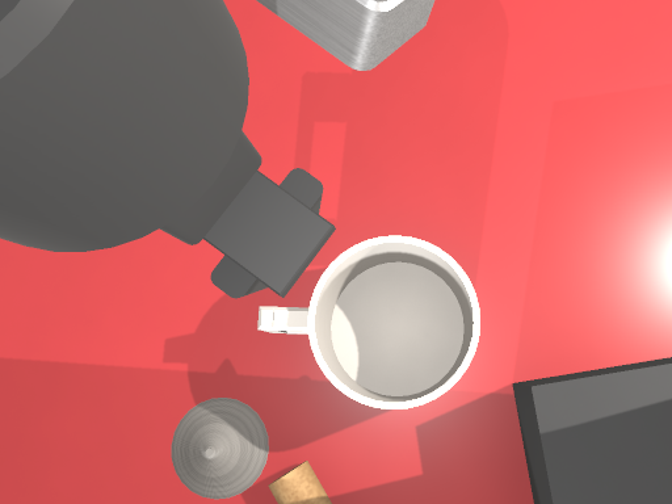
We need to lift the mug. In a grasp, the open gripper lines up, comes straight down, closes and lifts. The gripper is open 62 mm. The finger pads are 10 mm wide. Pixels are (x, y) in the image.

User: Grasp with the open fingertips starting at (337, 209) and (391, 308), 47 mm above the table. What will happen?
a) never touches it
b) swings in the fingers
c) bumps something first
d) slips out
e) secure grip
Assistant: e
